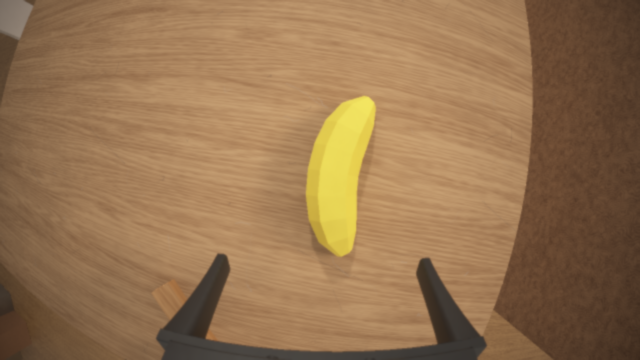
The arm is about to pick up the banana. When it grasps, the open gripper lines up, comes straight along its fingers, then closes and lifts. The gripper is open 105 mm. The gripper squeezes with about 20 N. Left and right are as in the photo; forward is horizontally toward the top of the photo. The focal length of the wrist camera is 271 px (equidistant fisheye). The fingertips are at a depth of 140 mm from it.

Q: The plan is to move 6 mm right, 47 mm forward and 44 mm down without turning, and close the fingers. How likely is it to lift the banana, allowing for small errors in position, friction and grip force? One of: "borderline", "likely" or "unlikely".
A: borderline
